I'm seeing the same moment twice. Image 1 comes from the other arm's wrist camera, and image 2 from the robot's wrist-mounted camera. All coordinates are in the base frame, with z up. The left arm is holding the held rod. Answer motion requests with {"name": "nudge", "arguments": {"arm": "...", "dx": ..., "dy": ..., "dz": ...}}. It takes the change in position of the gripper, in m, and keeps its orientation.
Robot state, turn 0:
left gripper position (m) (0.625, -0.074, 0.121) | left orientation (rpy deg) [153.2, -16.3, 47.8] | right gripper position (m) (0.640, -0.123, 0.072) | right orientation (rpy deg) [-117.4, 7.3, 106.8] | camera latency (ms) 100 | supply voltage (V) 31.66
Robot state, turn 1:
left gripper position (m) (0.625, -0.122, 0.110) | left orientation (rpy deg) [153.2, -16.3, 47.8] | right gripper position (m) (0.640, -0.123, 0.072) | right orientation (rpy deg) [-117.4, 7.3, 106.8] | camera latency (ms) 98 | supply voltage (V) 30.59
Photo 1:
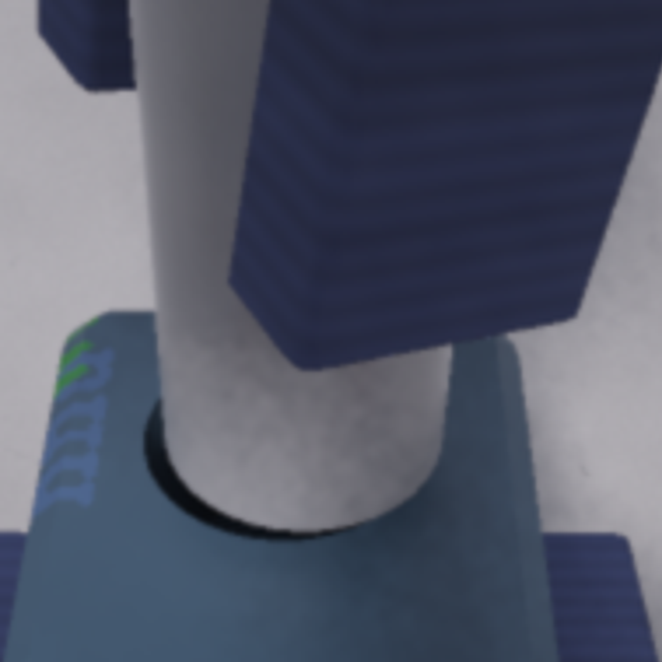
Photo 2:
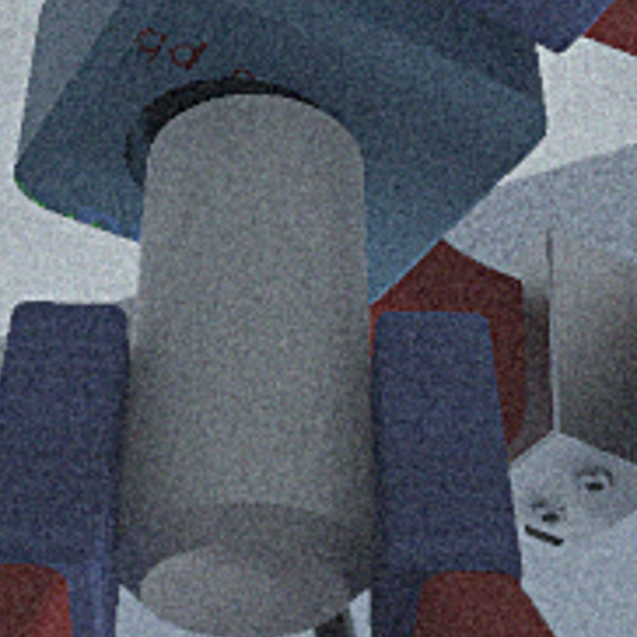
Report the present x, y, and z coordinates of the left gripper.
(0.625, -0.122, 0.110)
